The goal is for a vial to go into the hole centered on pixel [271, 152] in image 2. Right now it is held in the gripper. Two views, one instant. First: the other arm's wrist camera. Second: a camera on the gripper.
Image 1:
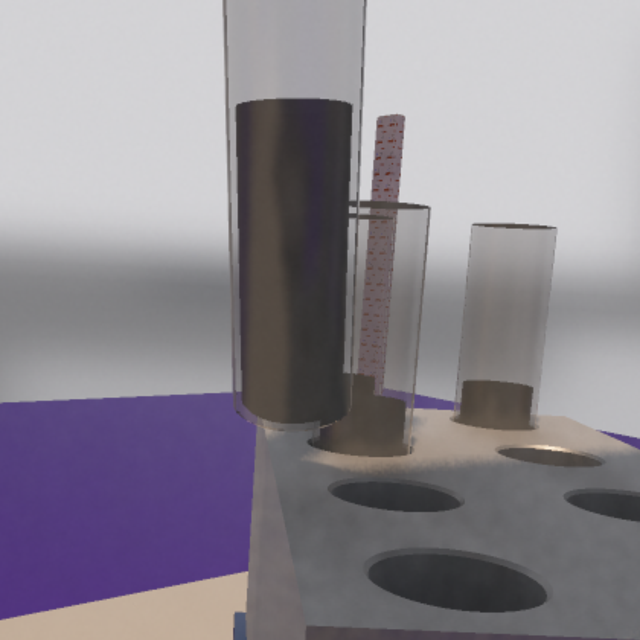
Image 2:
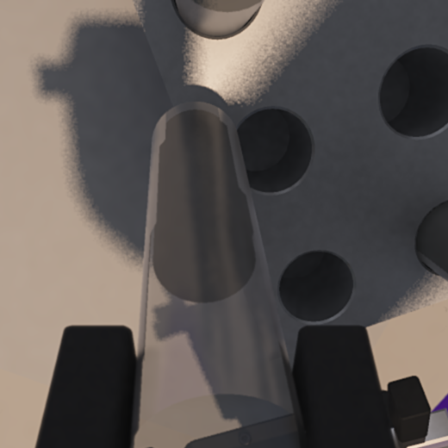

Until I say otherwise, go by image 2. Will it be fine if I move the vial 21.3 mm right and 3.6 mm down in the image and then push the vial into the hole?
Not yet. Tilt the vial's rear end 17° up in the image, pivoting on its tip. Then make that move, and guide it straight in.
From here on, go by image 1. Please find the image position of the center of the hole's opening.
(395, 493)
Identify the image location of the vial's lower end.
(292, 407)
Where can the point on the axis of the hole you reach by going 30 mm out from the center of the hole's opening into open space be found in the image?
(409, 325)
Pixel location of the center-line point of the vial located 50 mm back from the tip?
(293, 131)
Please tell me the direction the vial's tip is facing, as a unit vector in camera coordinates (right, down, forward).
[0.01, 0.90, 0.44]
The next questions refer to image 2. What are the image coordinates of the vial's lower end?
(195, 143)
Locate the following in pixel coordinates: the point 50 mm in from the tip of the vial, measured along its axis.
(203, 250)
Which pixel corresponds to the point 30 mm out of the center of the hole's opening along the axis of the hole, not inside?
(287, 166)
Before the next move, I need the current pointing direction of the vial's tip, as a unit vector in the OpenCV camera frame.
[-0.06, -0.63, 0.78]
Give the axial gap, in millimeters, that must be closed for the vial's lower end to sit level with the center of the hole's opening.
12.9 mm
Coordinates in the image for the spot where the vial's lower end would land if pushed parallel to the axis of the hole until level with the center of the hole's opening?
(195, 139)
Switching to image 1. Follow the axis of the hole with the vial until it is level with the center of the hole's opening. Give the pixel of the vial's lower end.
(287, 474)
